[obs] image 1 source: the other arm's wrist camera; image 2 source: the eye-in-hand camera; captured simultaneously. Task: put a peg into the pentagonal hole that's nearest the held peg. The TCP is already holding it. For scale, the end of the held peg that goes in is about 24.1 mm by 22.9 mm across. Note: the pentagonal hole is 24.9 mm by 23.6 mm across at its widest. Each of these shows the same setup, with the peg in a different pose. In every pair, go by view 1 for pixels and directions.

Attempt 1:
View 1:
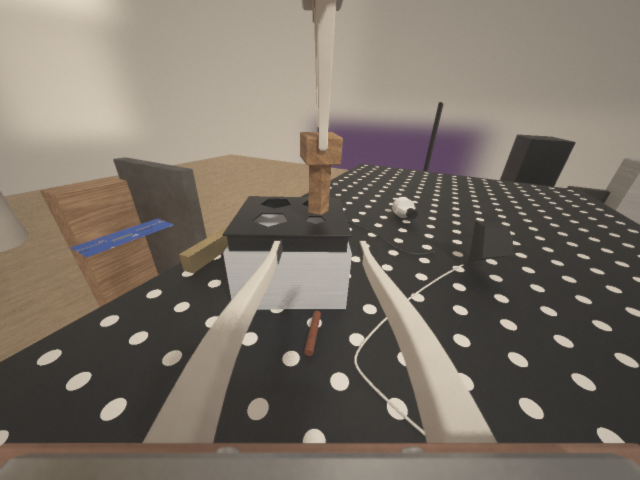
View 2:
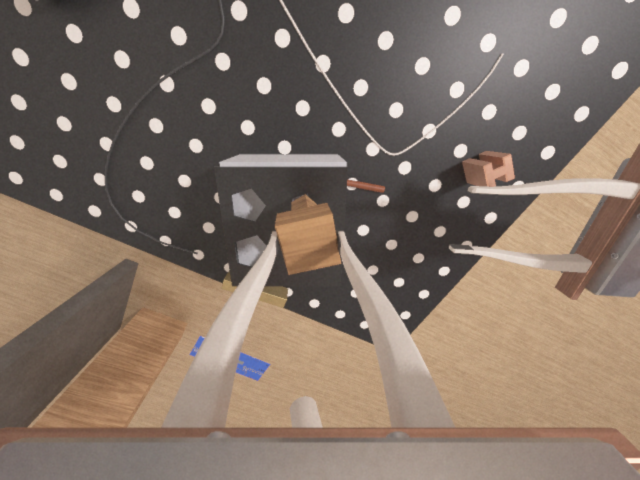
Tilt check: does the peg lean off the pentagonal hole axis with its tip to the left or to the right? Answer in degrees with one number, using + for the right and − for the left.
0
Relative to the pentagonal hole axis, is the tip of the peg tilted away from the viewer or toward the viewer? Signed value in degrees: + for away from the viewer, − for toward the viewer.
3
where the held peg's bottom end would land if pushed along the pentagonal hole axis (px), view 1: [317, 219]
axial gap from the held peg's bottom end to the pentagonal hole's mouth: 11.0 mm

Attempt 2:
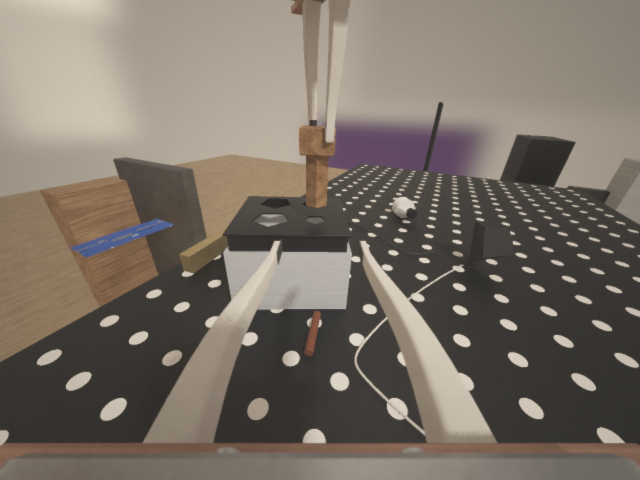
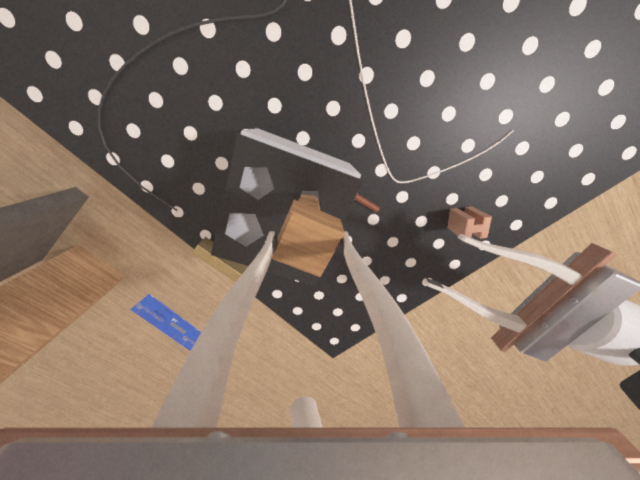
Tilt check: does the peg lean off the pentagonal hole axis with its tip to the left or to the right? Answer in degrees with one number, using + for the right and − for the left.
0
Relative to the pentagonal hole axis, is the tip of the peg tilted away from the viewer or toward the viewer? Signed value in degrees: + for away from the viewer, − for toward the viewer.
-1
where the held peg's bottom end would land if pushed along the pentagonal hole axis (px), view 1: [315, 218]
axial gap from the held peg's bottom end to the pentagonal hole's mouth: 17.3 mm
